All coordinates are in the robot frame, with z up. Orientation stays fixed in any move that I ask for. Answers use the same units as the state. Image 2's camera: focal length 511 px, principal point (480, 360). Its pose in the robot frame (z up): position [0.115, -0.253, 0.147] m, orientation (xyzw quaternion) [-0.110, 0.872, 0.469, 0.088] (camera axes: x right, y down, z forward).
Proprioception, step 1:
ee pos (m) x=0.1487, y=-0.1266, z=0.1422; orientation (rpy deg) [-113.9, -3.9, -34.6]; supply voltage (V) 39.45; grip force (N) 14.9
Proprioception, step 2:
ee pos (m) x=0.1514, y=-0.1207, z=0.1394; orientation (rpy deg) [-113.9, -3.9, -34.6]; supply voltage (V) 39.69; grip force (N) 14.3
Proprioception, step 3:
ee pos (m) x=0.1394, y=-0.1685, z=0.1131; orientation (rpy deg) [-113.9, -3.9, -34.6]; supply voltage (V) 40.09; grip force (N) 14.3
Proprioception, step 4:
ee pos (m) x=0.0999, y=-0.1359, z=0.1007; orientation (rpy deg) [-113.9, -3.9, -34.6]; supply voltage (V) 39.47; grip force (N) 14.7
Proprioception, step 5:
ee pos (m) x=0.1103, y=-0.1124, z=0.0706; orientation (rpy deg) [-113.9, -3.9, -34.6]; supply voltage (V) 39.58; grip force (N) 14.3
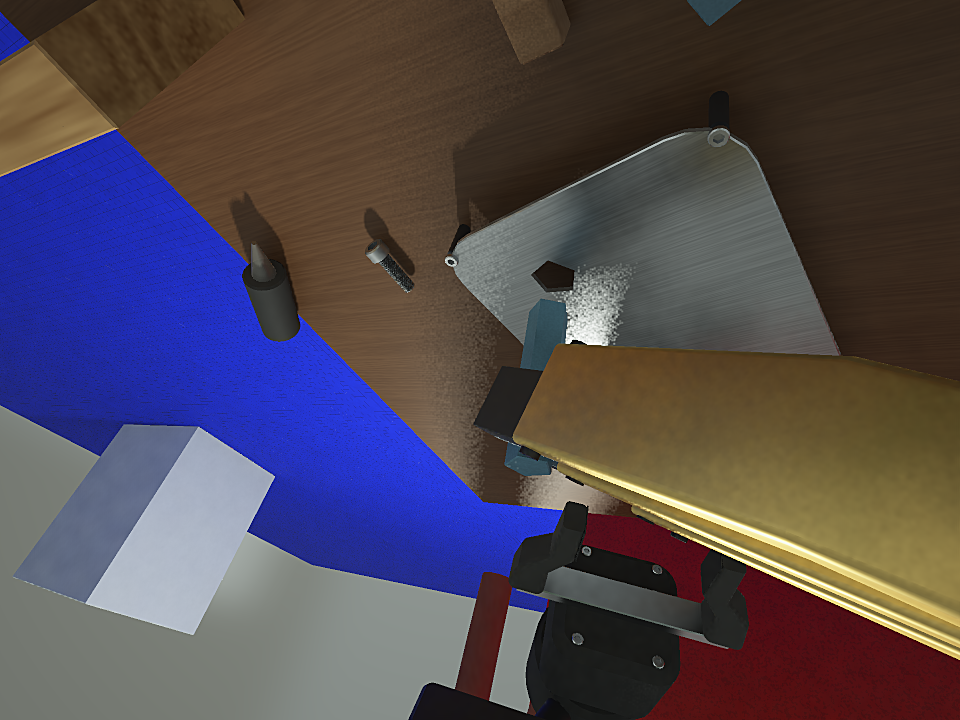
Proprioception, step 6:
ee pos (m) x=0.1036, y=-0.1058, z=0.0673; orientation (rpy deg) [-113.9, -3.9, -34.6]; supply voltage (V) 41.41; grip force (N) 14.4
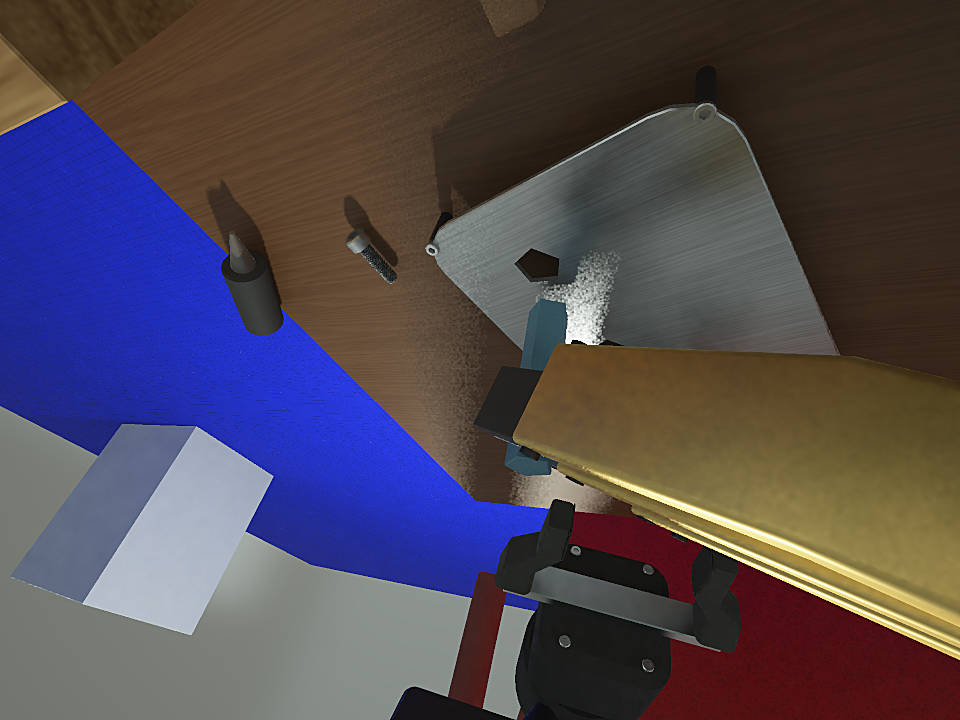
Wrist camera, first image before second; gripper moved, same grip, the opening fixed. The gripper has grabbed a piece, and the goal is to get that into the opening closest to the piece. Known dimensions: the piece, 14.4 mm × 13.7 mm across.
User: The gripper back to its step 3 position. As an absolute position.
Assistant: x=0.1394, y=-0.1685, z=0.1131
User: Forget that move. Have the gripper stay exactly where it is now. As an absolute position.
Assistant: x=0.1036, y=-0.1058, z=0.0673
